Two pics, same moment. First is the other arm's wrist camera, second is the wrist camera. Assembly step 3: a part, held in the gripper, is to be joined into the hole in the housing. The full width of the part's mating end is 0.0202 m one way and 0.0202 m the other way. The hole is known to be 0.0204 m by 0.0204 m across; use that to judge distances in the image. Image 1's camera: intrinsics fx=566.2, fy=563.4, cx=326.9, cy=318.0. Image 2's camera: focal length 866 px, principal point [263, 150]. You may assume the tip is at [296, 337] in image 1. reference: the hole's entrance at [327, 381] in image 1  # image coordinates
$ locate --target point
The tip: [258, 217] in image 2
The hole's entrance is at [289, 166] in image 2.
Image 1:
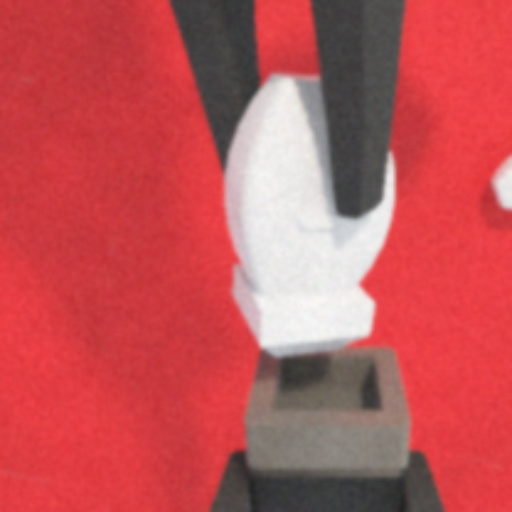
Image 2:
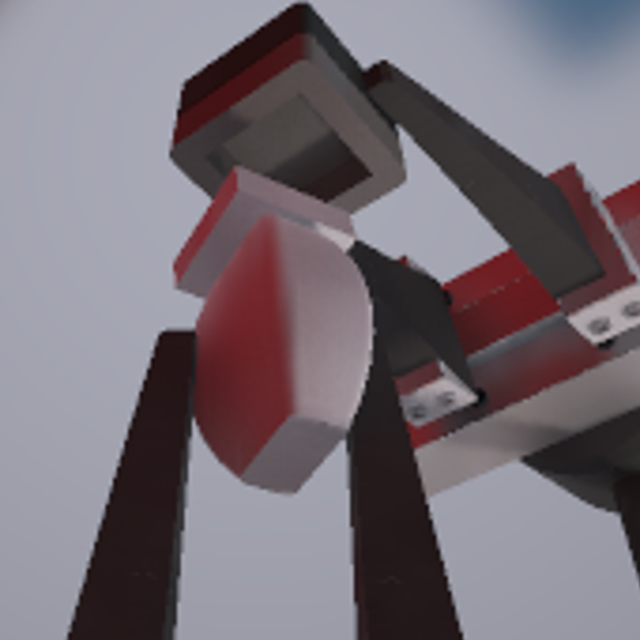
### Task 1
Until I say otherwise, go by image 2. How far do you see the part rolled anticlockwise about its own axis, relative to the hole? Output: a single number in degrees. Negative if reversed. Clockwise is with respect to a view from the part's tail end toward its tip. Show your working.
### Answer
Across its tip, its midline runs from [226, 204] to [289, 230]
Matched to the hole, that would run from [234, 195] to [280, 238]
So it's rolled about 22° anticlockwise
Final answer: +22
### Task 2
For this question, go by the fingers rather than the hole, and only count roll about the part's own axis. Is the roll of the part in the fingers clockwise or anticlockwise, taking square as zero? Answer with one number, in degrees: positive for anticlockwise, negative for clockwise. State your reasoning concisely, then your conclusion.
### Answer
Across its tip, its midline runs from [226, 204] to [289, 230]
Square in the fingers, that would run from [221, 219] to [294, 215]
So it's rolled about 29° clockwise
Final answer: -29
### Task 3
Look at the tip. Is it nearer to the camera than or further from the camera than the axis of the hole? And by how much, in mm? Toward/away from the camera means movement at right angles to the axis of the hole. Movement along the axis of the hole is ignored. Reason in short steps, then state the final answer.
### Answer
Image 2: tip at [258, 217], hole at [289, 166]
Image 1: tip at [296, 337], hole at [327, 381]
Let g be the gap along the axis, d the offset away from image 2's camera, and s the offset to the right in image 2
s ≈ -5.0 mm
In image 2 it looks 8.2 mm out along the axis: 0.57 g + 0.82 d + 0.02 s = 8.2
In image 1 it looks 8.5 mm out along the axis: 0.85 g - 0.41 d - 0.33 s = 8.5
Solving: g = 9.7 mm, d = 3.4 mm
Final answer: 3.4 mm further
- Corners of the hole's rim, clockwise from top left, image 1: [279, 357], [374, 357], [383, 410], [271, 410]
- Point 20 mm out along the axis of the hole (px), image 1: [327, 288]
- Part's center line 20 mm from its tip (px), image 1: [304, 239]
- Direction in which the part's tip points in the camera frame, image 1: [-0.10, 0.88, 0.46]
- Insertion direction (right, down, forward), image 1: [0.00, 0.91, 0.42]
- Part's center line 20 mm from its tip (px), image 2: [270, 301]
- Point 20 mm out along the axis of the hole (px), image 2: [289, 242]
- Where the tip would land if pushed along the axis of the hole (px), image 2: [259, 182]
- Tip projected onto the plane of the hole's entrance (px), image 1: [297, 380]
